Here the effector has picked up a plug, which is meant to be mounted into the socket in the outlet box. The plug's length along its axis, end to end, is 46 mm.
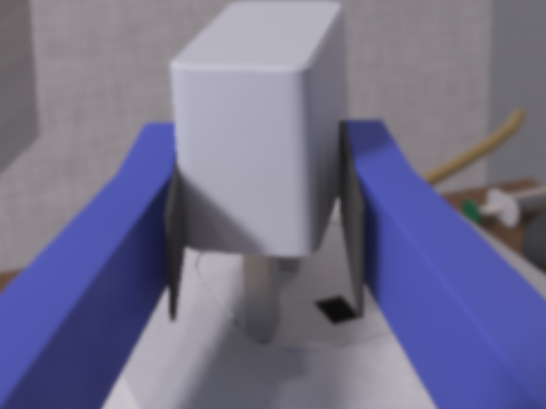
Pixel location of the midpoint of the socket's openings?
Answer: (308, 278)
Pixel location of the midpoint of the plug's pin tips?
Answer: (279, 295)
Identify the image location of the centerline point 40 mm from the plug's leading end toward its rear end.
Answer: (266, 64)
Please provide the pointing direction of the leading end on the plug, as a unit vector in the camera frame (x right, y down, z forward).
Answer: [0.05, 0.98, 0.20]
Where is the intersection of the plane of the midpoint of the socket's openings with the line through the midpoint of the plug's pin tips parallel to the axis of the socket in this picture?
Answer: (279, 297)
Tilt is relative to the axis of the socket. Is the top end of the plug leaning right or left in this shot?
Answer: Left.
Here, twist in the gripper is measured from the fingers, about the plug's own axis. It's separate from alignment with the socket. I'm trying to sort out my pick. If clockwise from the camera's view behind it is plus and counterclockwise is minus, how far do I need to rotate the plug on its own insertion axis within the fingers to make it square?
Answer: -13°
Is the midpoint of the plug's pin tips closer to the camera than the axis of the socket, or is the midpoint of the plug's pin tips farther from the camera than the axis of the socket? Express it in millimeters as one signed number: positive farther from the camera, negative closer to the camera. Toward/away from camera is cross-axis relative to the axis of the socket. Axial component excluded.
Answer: -6.1
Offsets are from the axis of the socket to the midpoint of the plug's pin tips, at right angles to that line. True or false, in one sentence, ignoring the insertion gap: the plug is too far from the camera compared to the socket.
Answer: False, it is not too far from the camera.
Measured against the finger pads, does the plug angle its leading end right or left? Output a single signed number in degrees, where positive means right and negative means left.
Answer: 2
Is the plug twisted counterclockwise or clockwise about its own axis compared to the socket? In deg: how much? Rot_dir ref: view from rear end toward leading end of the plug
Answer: Clockwise, 36 degrees
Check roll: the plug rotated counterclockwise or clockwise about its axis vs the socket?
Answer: Clockwise
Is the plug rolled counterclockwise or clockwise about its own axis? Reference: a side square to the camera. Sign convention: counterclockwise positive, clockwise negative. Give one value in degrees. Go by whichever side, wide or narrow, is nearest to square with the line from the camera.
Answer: -14
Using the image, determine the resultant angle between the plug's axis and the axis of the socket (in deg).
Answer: 2 degrees
